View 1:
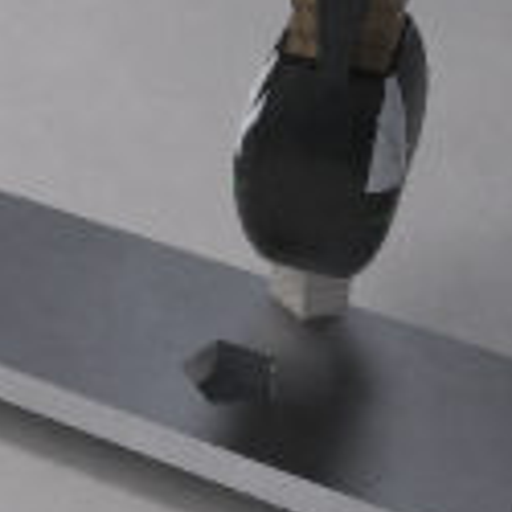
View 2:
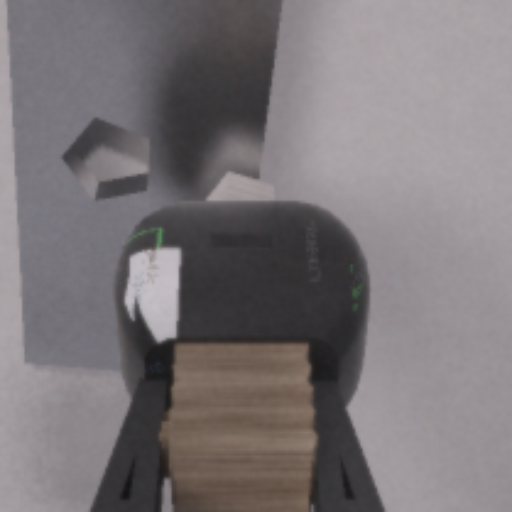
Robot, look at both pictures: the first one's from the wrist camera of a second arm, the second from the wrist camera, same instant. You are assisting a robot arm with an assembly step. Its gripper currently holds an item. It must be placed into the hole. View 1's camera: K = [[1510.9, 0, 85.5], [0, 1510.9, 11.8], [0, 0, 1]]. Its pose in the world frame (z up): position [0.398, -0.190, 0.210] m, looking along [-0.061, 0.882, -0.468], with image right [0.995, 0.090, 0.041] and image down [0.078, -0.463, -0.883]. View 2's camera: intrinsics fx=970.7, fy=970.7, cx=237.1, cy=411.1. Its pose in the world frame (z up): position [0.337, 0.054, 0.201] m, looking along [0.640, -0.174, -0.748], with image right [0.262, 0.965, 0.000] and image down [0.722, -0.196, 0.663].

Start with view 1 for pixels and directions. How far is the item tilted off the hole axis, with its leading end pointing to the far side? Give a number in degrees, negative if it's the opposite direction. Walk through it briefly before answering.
Leading end at (310, 295)
30 mm back along its center line: (329, 156)
If it were straight, that would be at (329, 156)
The difference has a component of 0.0 px to the far side
At about 3.15 px/mm, that's 0.0 / 3.15 = 0.0 mm
Its tail end leans asin(0.0 / 30) = 0° that way
So: 0
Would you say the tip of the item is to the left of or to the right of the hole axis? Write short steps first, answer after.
Leading end at (310, 295), hole at (230, 372)
Gap along the axis ≈ 1.2 mm
Pushed straight in, it lands at (309, 301)
Its miss has a component of 69.0 px right
Scale that way ≈ 5.79 px/mm
Offset = 69.0 / 5.79 = 11.9 mm
So: right
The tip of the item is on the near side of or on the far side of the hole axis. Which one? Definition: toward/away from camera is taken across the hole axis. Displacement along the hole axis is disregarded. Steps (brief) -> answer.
View 1: leading end at (310, 295), hole at (230, 372)
View 2: leading end at (240, 204), hole at (109, 161)
Let g be the gap along the axis, d the offset away from view 1's camera, and s the offset to the right in view 1
s ≈ 11.9 mm
In view 1 it looks 15.3 mm out along the axis: 0.76 g + 0.65 d - 0.02 s = 15.3
In view 2 it looks 25.3 mm across the axis (right is positive): 0.9 d + 0.43 s = 25.3
Solving: g = 1.3 mm, d = 22.4 mm
So: far side
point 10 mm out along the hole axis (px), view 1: (235, 326)
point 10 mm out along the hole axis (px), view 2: (104, 188)
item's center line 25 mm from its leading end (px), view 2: (241, 279)
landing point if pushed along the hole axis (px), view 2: (240, 201)
